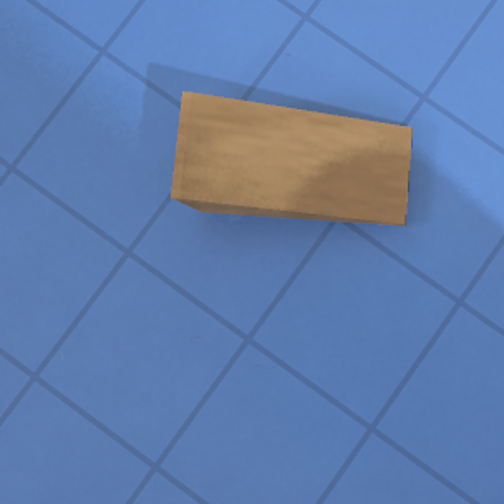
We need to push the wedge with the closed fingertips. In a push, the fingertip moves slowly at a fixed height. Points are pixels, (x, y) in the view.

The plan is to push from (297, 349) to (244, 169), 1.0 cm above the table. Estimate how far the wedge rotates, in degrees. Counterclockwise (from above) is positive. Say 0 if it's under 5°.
-28
